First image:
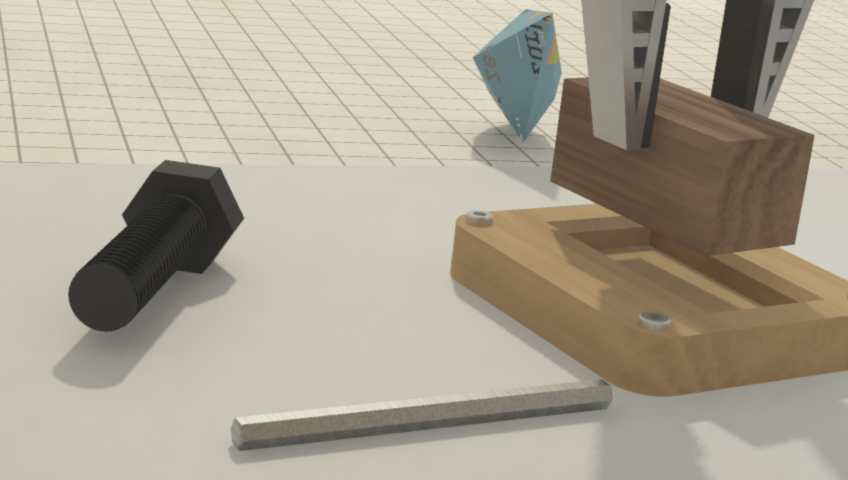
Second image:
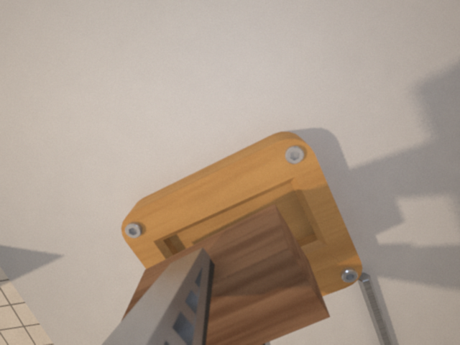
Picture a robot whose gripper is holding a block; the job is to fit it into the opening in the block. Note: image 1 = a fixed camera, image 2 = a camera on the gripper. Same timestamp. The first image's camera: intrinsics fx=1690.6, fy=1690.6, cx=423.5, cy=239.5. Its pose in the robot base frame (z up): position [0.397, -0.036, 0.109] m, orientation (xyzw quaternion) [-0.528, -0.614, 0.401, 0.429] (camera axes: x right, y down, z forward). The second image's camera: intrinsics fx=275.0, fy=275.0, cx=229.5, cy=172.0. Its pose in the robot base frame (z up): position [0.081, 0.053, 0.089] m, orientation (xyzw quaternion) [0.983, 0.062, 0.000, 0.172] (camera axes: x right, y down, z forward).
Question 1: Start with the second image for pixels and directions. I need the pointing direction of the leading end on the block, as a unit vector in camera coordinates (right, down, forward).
[0.02, -0.34, 0.94]
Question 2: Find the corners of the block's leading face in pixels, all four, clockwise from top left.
(145, 269), (274, 203), (308, 259), (184, 316)
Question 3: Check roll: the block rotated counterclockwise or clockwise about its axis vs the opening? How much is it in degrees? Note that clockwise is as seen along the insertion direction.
counterclockwise, 3°
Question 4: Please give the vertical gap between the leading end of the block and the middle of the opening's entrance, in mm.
7.7 mm
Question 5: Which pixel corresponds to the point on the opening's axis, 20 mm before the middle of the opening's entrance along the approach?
(240, 287)
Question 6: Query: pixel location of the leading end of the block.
(225, 264)
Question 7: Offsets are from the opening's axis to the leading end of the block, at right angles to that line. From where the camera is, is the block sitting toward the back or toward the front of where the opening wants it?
back
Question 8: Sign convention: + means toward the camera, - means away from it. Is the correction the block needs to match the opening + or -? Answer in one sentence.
The correction is +.
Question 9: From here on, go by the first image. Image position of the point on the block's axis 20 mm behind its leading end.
(683, 110)
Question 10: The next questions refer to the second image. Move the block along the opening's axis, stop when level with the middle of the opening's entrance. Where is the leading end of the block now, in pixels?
(226, 249)
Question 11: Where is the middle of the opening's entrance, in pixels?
(239, 243)
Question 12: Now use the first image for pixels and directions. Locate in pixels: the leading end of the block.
(668, 212)
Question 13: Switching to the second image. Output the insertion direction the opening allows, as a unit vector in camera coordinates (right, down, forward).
[0.02, -0.34, 0.94]
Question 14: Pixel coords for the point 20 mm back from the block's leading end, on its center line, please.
(222, 318)
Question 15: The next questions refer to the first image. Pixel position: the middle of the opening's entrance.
(679, 259)
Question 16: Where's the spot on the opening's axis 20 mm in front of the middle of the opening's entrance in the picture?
(695, 158)
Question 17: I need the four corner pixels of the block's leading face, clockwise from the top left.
(550, 181), (634, 174), (794, 245), (706, 256)
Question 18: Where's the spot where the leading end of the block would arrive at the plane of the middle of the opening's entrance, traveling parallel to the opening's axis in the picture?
(662, 250)
